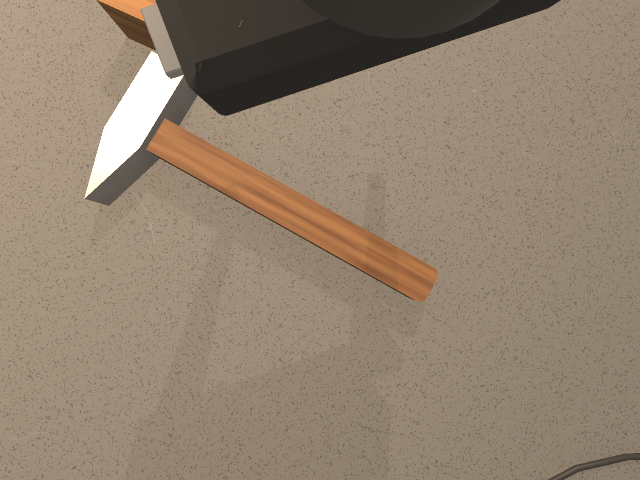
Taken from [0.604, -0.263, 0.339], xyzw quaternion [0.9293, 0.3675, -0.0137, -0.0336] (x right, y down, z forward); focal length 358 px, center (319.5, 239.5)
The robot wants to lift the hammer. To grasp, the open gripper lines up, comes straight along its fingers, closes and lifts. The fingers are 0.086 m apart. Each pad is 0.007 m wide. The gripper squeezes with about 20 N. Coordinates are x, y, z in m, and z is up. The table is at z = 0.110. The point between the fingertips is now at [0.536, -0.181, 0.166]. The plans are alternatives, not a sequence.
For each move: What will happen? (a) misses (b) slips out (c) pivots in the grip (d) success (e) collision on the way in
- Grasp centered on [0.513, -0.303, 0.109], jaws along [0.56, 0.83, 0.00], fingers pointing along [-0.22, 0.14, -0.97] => e
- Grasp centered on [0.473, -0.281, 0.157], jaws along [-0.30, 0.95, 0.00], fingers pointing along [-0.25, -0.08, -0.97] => a
